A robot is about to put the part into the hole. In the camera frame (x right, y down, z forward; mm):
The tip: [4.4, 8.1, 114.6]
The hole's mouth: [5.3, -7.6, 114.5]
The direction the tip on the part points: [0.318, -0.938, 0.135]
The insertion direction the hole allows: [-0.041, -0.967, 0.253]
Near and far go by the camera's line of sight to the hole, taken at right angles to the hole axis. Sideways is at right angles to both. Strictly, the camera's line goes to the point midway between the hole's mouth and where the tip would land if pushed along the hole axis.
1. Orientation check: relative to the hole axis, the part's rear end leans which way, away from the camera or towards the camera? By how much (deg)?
5° away
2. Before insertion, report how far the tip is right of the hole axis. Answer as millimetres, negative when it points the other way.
-1.8
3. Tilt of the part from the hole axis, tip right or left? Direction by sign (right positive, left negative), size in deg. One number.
21
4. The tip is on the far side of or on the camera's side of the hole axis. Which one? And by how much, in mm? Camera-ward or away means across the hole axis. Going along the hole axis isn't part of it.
4.1 mm to the far side
